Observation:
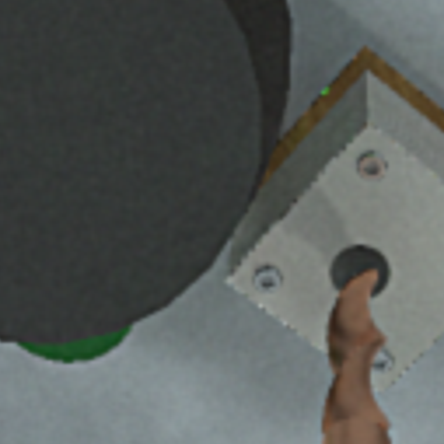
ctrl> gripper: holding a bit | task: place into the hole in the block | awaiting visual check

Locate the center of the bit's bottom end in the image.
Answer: (356, 289)
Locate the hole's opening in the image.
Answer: (360, 272)
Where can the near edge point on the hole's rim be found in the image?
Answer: (360, 245)
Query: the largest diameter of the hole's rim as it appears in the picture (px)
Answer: 61
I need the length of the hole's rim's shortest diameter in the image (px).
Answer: 54
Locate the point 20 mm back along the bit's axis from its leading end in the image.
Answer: (356, 347)
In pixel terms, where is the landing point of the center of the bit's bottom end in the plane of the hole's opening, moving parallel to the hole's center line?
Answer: (356, 280)
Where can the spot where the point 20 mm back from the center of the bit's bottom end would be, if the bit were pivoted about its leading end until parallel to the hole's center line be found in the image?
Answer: (356, 347)
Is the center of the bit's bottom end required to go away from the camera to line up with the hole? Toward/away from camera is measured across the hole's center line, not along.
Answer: no
